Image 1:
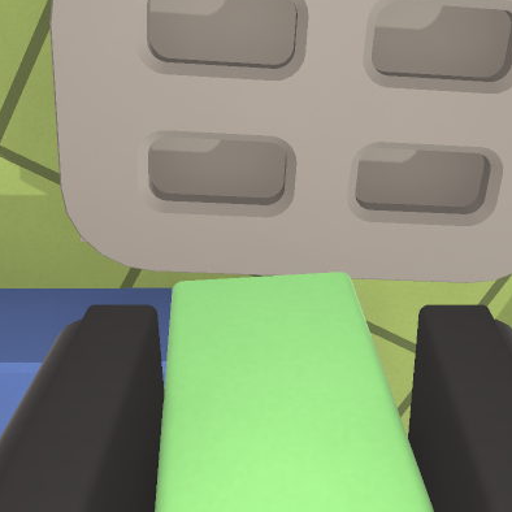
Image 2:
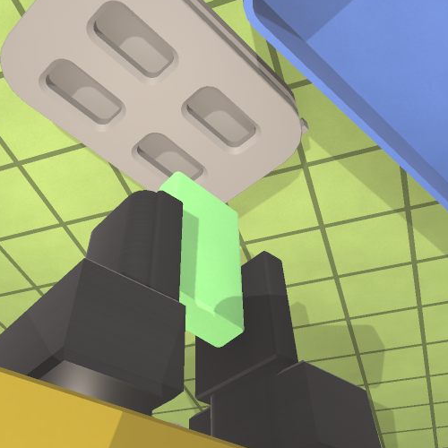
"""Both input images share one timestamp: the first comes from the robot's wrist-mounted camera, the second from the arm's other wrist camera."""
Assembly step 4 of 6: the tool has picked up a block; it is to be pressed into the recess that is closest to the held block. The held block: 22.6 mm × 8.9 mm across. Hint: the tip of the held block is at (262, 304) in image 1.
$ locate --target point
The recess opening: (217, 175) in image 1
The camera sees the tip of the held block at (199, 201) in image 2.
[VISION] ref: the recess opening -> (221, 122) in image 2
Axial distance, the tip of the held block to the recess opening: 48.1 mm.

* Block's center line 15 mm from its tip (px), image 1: (273, 386)
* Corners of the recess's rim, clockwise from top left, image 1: (146, 138), (288, 146), (283, 209), (147, 203)
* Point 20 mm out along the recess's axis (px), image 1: (211, 217)
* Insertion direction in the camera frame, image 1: [-0.05, -0.38, 0.92]
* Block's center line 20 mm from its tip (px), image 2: (196, 253)
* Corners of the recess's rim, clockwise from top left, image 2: (181, 110), (208, 86), (260, 133), (233, 153)
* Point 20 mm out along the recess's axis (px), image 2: (221, 155)
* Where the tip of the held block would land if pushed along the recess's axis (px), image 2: (204, 109)
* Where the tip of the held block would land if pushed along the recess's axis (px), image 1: (259, 173)
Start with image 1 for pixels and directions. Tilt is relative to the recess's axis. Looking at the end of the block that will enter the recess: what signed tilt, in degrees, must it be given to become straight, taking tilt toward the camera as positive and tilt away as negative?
-4°
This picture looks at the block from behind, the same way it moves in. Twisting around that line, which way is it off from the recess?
Counterclockwise.
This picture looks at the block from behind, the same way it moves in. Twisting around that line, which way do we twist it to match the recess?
Clockwise.
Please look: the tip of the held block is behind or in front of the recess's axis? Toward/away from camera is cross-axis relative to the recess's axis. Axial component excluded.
In front
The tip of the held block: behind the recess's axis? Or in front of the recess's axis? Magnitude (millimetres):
1 mm in front
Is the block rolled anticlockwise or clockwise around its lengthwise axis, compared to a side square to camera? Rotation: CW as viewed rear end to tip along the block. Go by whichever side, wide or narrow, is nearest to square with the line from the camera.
Clockwise
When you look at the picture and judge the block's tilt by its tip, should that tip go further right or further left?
The tip should go further right.
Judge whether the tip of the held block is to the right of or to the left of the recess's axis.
Right
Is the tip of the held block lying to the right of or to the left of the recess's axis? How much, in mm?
8 mm right
